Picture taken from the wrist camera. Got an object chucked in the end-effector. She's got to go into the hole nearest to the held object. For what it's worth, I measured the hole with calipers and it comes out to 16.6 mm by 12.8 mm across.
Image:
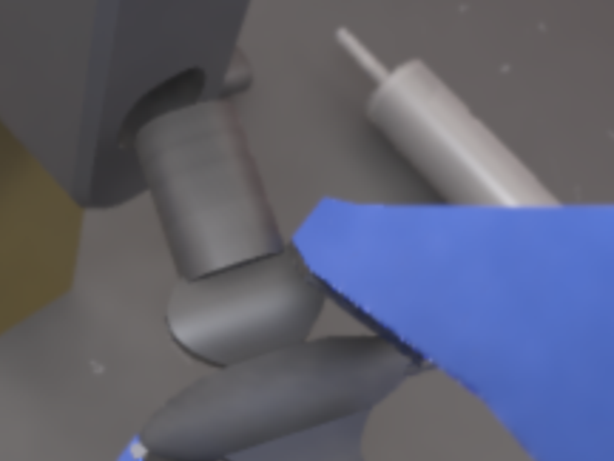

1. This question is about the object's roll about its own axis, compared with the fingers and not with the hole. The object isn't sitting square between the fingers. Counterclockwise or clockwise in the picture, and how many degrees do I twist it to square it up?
Counterclockwise, 24°

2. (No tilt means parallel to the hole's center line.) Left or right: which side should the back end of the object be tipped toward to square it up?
Right

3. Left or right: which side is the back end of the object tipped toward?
Left

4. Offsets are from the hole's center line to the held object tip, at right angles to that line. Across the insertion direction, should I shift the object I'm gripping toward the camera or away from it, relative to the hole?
I should shift it away from the camera.

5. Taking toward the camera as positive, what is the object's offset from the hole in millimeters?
2.8 mm

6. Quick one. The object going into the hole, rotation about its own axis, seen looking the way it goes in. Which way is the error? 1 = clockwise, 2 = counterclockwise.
2
